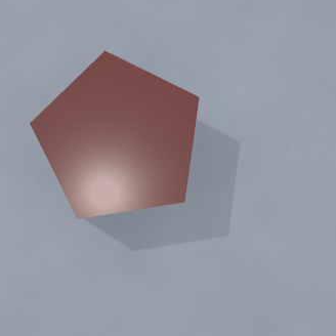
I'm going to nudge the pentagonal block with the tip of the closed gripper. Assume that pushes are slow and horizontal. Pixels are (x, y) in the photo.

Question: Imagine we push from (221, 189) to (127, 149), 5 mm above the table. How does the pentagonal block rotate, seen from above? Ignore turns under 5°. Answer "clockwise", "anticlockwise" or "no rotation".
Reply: no rotation

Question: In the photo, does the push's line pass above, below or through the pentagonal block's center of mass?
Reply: Through it

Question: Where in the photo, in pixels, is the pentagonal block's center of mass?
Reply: (117, 143)

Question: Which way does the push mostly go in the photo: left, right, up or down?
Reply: left
